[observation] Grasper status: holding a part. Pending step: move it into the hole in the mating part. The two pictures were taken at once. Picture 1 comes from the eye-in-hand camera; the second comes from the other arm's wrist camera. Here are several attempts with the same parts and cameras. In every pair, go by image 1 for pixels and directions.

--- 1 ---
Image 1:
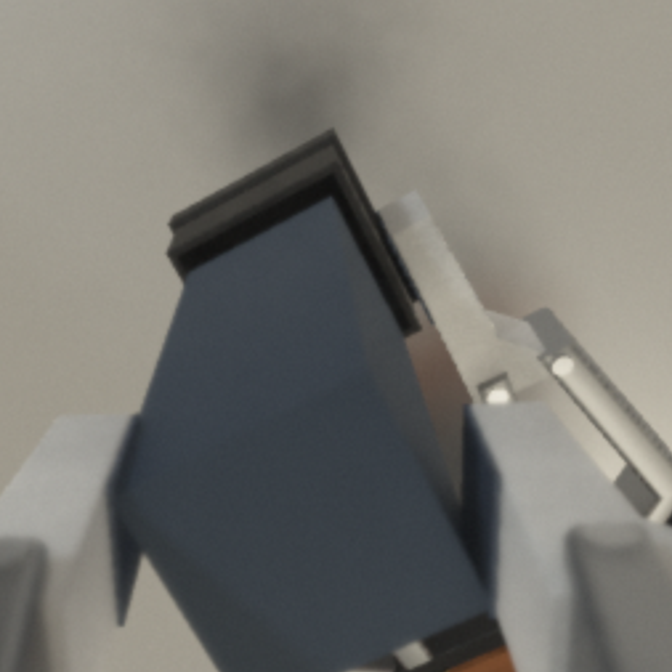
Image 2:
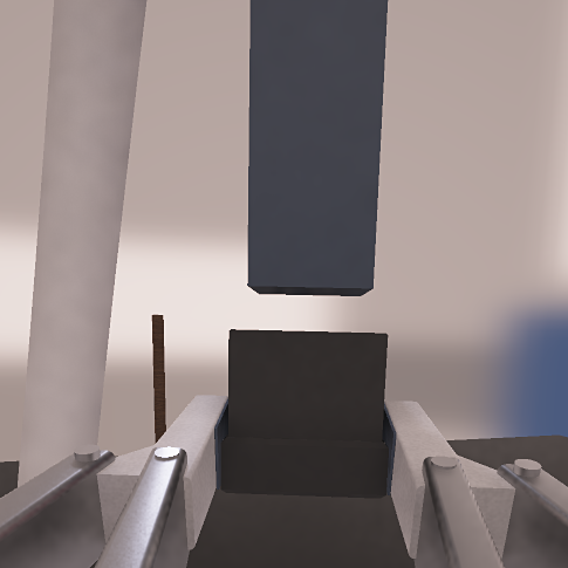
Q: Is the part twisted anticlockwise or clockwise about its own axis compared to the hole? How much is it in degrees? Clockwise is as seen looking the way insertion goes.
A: 0 degrees

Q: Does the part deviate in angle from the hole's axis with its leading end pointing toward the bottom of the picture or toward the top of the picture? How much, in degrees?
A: 0 degrees

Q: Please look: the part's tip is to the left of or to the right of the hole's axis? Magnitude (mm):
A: 0.2 mm right

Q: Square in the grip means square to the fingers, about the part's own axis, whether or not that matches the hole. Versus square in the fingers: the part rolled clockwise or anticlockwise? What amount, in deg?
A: 26 degrees anticlockwise
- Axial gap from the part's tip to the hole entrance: 10.0 mm

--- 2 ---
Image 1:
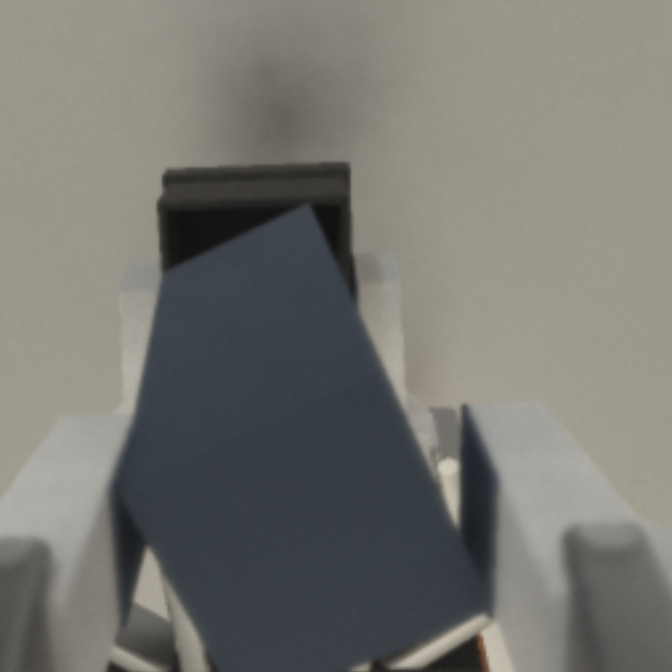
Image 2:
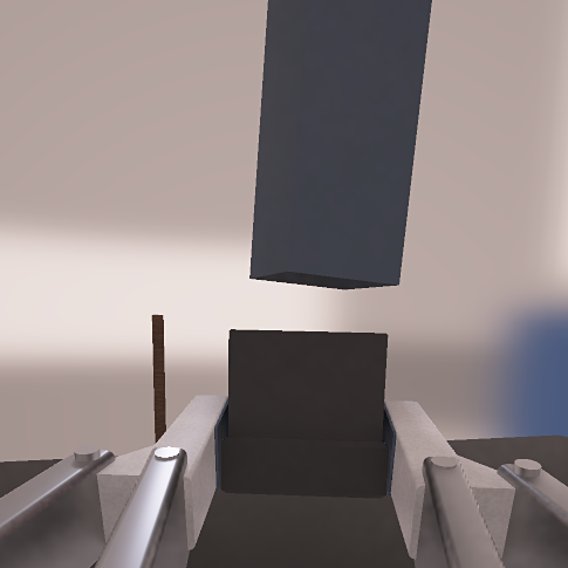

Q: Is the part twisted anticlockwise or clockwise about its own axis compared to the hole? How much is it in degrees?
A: 23 degrees anticlockwise

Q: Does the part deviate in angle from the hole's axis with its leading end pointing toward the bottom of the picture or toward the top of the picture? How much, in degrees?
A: 0 degrees

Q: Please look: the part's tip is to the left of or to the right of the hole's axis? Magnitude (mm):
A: 2.7 mm right

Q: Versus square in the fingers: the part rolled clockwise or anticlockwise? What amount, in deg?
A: 23 degrees anticlockwise
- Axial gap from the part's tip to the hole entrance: 12.6 mm
